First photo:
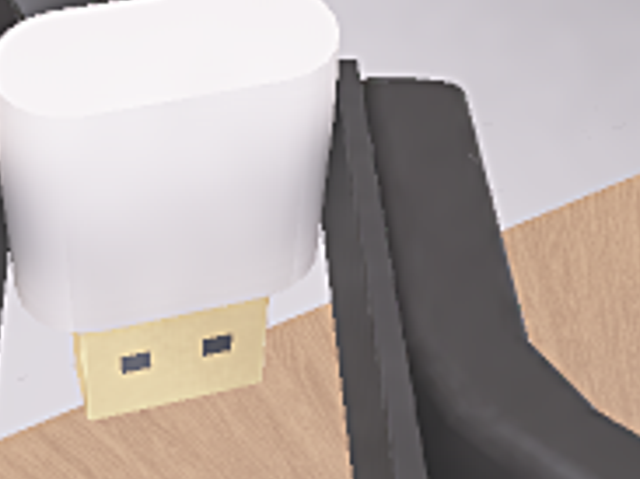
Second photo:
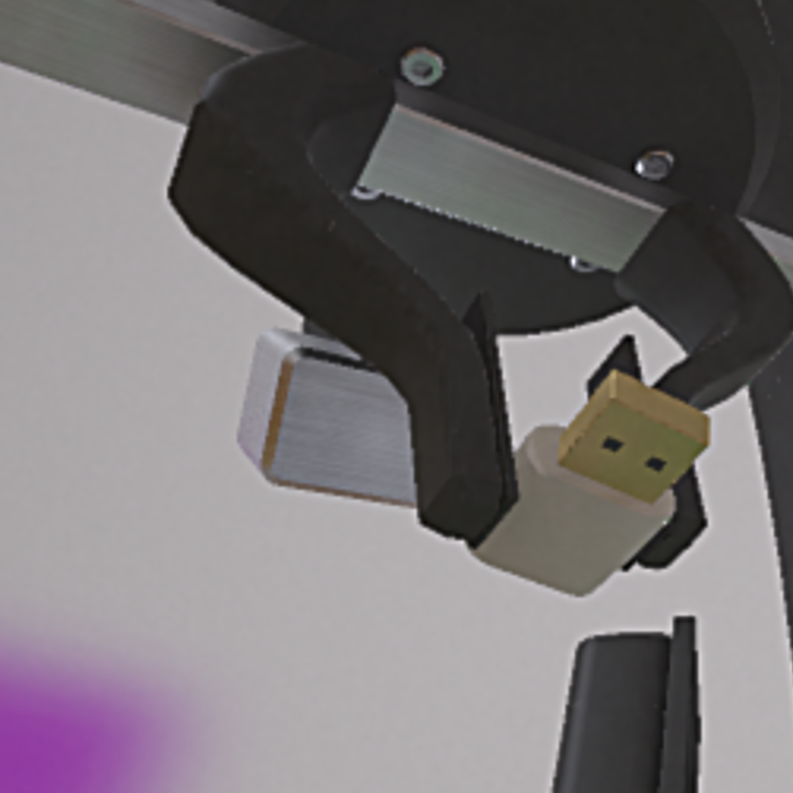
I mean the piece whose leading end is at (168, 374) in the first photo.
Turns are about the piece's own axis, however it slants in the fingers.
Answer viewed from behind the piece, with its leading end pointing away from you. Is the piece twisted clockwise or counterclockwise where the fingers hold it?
Counterclockwise
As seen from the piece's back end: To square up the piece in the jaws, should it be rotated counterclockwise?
No
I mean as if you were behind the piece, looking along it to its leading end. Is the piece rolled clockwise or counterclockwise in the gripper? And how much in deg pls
14.2° counterclockwise
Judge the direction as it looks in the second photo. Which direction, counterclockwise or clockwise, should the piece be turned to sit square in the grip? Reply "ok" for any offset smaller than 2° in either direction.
Counterclockwise
